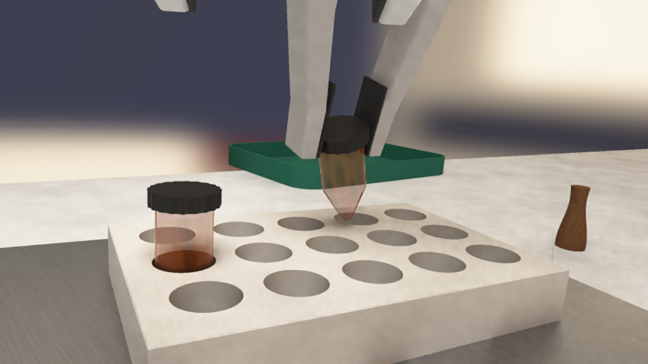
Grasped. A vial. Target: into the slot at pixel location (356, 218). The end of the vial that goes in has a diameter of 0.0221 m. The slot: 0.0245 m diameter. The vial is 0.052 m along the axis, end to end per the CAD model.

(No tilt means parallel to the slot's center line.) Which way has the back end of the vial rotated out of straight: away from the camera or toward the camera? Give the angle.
Toward the camera, 22°

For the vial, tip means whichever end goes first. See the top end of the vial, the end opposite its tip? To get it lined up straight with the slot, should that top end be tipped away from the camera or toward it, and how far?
Away from the camera, 22 degrees.

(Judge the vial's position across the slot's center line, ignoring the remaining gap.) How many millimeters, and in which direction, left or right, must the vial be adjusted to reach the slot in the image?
5 mm, right

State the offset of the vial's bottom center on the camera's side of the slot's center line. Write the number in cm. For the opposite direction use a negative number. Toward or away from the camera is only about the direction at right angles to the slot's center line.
1.2

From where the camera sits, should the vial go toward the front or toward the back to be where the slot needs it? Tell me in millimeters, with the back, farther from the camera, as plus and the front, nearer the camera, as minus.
+12 mm

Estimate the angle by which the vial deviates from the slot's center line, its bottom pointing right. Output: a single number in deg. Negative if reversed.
7

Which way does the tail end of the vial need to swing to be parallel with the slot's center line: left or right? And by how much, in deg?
Right, 7°
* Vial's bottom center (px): (346, 217)
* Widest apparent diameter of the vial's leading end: 10 px
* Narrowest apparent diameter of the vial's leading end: 6 px
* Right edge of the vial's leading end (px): (352, 217)
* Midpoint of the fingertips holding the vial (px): (334, 149)
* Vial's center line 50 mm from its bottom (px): (339, 132)
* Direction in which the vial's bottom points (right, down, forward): [0.09, 0.83, 0.54]
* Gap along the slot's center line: 0.4 cm
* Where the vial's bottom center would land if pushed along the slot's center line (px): (346, 223)
